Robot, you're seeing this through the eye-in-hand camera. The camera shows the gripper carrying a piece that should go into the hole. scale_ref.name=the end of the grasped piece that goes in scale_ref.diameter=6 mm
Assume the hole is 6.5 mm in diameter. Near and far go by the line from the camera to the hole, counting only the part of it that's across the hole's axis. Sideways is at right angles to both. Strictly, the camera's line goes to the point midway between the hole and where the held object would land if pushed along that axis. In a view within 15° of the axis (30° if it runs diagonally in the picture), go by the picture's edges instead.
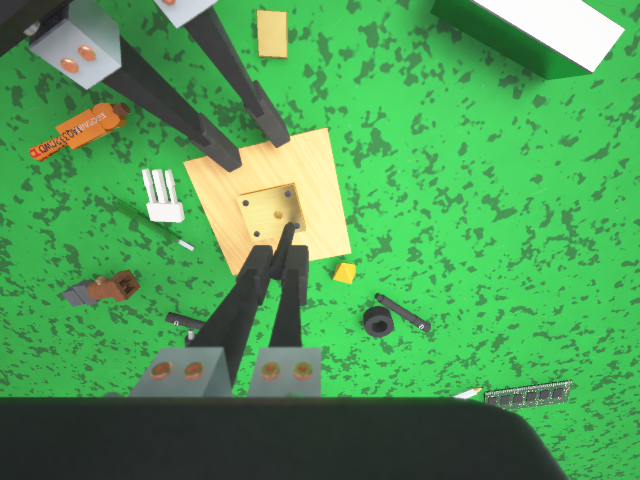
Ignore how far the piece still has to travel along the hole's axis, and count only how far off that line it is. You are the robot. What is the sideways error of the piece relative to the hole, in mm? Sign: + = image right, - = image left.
+11.0 mm
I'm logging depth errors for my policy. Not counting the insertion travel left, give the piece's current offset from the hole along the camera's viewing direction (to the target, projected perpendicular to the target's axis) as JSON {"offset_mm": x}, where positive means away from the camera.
{"offset_mm": 3.1}
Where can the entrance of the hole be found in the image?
[277, 215]
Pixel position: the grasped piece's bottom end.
[290, 225]
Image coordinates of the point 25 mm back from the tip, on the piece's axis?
[286, 240]
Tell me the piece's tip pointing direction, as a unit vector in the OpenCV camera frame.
[0.00, -0.42, 0.91]
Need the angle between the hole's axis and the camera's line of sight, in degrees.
23
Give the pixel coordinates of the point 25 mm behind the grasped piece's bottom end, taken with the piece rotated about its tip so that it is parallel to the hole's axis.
[286, 241]
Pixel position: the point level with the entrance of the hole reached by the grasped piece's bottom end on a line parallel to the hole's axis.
[290, 224]
